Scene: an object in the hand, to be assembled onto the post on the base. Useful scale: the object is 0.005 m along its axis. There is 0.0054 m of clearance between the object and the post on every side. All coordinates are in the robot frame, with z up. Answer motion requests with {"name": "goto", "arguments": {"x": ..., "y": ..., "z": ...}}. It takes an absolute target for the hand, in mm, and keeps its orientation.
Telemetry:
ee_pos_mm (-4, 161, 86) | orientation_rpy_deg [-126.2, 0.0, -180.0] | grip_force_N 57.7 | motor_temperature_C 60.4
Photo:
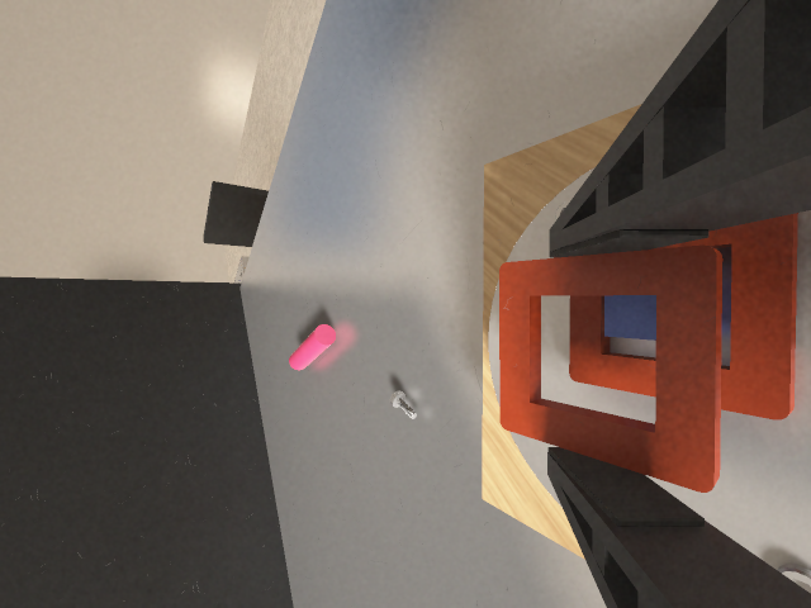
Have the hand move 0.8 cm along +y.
{"name": "goto", "arguments": {"x": -4, "y": 169, "z": 86}}
